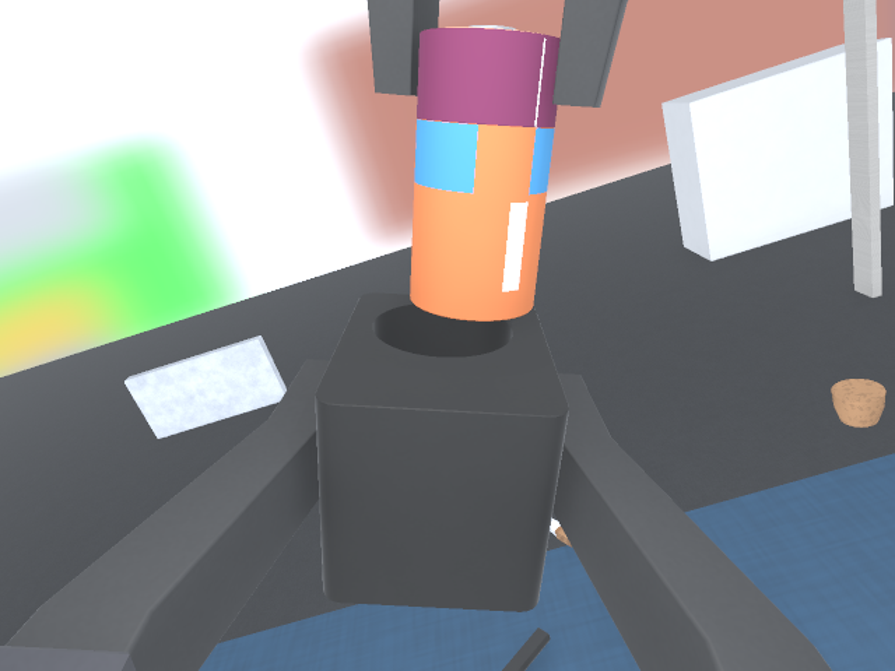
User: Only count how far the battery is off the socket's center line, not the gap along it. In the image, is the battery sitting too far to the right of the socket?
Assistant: Yes
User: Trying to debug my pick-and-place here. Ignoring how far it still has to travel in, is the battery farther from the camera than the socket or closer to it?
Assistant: Farther
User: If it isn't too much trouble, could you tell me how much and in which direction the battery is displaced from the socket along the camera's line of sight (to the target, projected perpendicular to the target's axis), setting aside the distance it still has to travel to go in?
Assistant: 14.5 mm away from the camera
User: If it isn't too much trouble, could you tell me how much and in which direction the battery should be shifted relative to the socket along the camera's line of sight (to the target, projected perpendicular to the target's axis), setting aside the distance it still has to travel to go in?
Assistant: 14.5 mm toward the camera
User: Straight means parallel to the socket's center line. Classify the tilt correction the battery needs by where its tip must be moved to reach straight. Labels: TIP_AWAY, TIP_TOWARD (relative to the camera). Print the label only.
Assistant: TIP_AWAY
